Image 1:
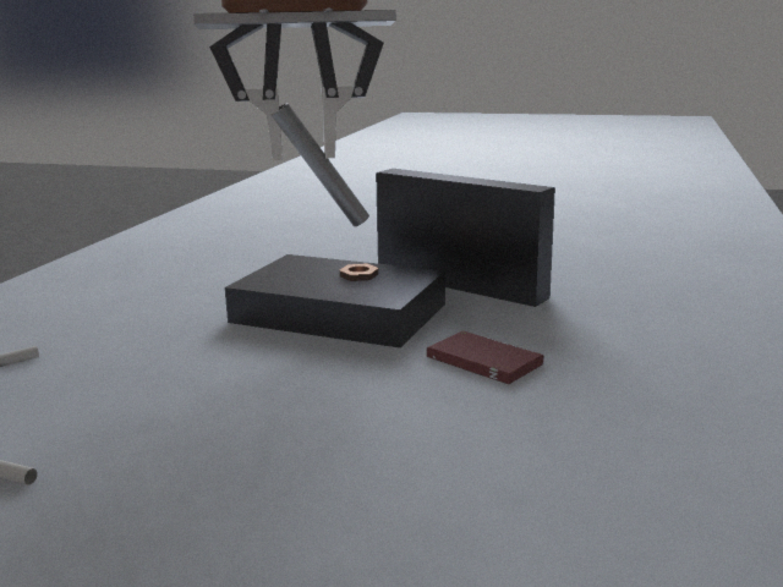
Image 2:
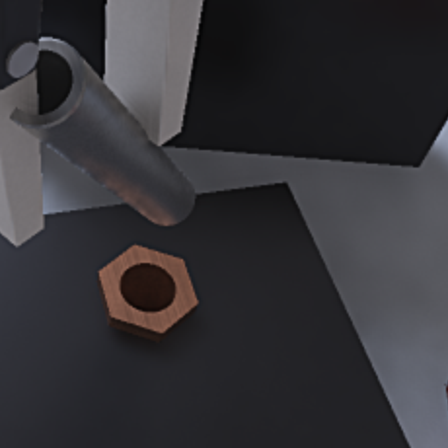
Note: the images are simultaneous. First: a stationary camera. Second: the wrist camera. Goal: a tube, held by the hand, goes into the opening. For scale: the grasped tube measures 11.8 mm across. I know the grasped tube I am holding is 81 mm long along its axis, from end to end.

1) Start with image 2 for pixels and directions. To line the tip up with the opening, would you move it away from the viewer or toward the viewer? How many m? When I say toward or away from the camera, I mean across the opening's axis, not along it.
toward, 0.0038 m

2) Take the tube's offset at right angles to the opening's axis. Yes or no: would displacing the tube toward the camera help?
Yes

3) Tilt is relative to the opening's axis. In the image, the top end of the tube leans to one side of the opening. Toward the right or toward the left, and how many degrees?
Toward the left, 13°

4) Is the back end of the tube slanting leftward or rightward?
It slants leftward.

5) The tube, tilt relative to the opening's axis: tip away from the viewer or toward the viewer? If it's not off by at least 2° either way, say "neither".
away

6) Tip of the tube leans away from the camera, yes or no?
Yes
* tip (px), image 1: (361, 220)
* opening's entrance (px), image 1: (358, 269)
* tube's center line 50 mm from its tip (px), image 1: (312, 153)
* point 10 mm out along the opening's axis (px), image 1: (358, 253)
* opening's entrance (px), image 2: (147, 287)
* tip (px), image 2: (166, 197)
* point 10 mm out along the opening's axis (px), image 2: (154, 263)
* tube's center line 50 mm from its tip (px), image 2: (105, 141)
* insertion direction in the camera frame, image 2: [-0.06, 0.64, 0.76]
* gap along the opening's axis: 0.0293 m
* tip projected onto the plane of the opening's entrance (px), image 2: (146, 272)
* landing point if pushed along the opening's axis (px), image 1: (362, 267)
